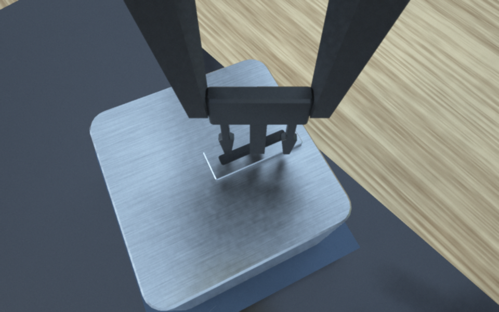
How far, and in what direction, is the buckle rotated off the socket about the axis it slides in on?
26 degrees clockwise
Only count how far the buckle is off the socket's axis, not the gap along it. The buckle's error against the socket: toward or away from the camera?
Toward
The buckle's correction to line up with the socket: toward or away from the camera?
Away
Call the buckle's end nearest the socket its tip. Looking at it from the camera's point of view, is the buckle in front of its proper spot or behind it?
front
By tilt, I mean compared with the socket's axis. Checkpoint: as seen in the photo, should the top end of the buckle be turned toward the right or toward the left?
right
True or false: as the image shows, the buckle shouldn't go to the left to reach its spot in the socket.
False
